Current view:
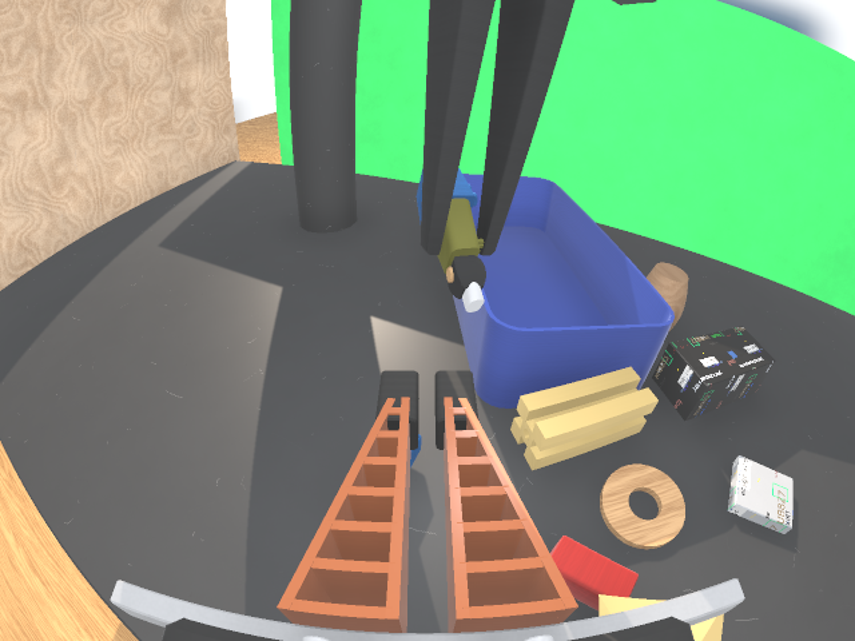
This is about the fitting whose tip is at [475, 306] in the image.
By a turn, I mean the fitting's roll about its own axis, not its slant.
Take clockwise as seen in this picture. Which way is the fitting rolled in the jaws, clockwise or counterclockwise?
counterclockwise

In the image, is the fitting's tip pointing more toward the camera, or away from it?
toward
